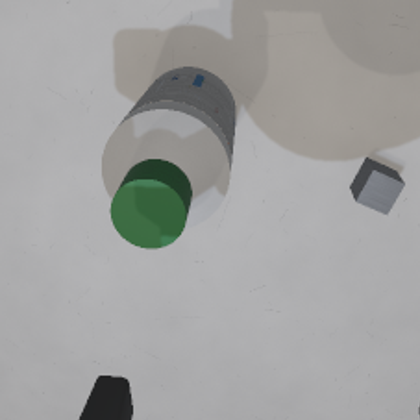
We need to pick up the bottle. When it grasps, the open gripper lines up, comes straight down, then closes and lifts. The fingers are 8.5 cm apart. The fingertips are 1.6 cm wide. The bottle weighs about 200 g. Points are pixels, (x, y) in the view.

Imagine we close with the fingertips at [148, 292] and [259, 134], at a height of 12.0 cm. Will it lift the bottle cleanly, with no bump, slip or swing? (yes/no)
no
